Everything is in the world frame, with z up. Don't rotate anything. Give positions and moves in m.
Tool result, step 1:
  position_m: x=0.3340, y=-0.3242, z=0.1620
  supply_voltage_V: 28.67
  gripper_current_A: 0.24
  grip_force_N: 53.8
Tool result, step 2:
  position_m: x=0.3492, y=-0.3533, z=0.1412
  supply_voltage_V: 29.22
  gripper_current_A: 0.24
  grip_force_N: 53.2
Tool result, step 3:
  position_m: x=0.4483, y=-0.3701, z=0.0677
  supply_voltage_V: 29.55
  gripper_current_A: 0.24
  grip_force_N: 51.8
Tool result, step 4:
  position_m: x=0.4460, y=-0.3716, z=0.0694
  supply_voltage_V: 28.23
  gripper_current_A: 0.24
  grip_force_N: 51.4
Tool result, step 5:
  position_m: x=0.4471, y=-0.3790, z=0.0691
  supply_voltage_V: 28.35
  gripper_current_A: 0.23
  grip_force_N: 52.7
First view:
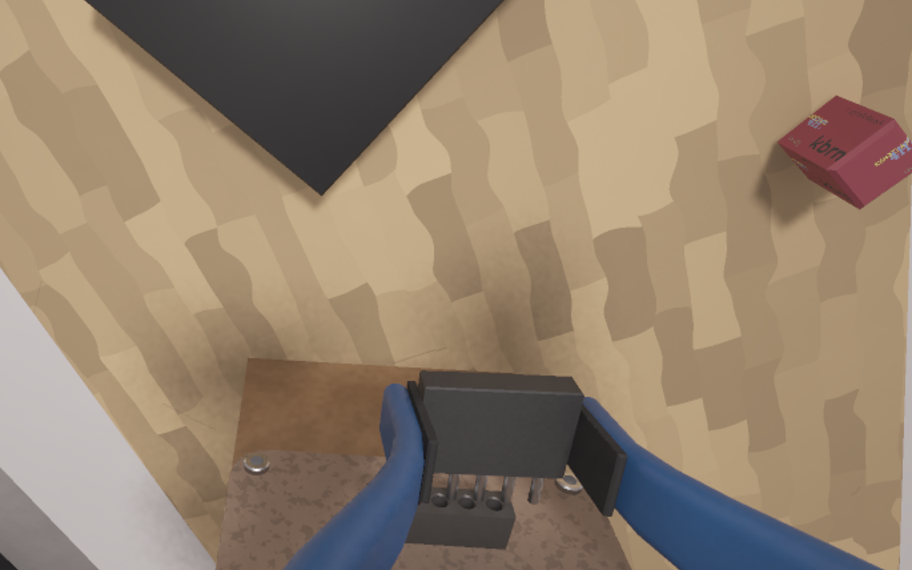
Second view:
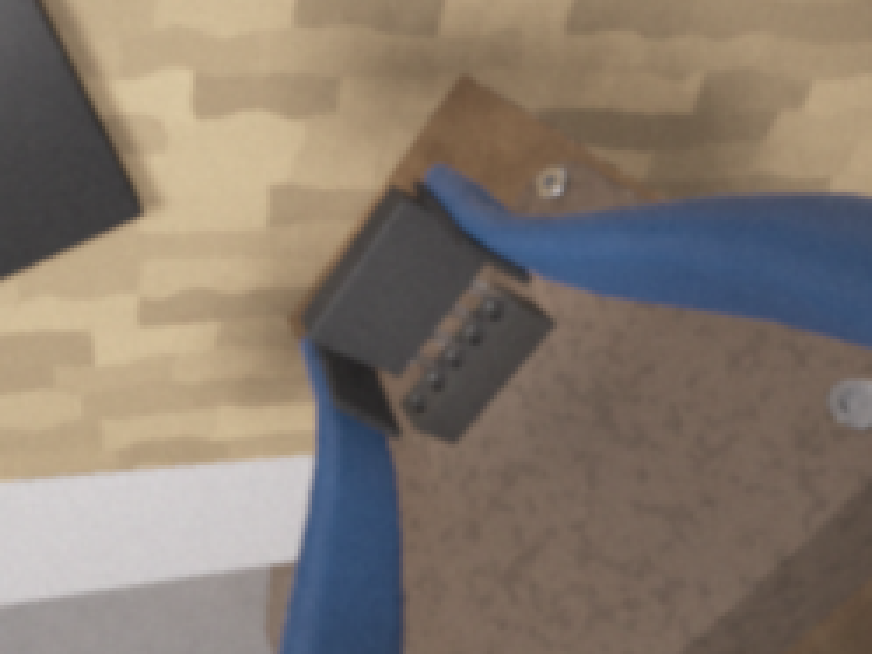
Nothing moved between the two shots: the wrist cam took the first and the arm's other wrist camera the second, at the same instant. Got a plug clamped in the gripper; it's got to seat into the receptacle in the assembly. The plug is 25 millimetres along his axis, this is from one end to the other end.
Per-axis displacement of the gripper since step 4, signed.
x=0.0011, y=-0.0074, z=-0.0003
